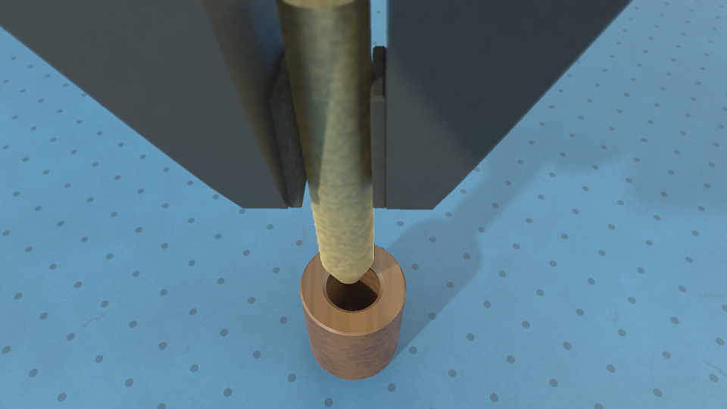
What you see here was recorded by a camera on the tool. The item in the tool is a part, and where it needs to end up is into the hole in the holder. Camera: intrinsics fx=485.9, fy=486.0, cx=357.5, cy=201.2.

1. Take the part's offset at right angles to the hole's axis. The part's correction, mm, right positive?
0.7 mm
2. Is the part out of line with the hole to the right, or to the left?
left
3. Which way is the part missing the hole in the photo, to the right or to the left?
It's missing it to the left.
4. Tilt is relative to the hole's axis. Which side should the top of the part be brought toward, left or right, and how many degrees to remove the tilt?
Right, 2°
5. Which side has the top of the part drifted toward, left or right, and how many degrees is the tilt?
Left, 2°
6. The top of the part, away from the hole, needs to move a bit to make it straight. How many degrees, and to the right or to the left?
2° to the right
